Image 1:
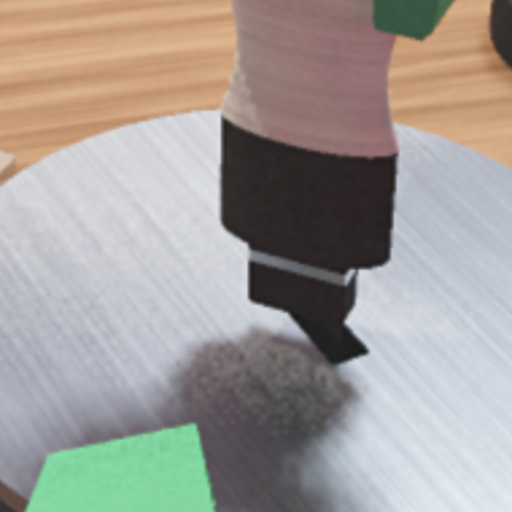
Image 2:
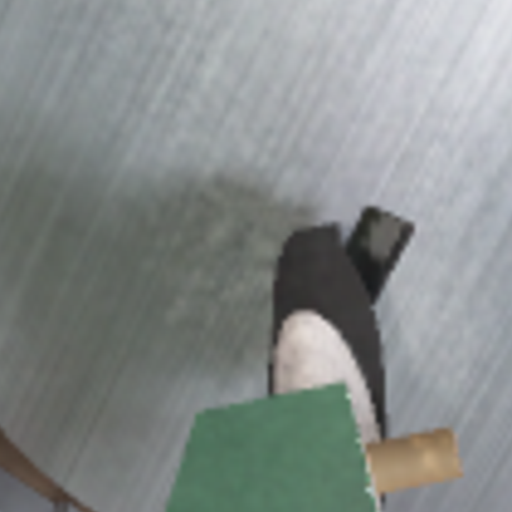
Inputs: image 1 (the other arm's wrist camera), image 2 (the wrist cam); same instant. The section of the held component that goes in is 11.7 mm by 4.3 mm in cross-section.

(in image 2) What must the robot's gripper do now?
Roll the held component 38° clockwise, as seen from its back end. Move the held component 3 mm right and 1 mm away from the camera. Then slide it straight in.
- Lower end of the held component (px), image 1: (301, 304)
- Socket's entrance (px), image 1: (324, 327)
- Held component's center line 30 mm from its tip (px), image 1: (310, 81)
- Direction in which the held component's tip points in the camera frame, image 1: [-0.01, 0.82, 0.57]
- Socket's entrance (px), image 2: (362, 270)
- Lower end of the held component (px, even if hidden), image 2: (329, 281)
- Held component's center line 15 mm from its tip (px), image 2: (329, 366)
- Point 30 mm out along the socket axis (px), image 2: (367, 451)
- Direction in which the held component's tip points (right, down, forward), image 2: [0.00, -0.32, 0.95]
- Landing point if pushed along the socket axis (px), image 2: (329, 256)
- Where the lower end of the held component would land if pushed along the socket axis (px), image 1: (299, 336)
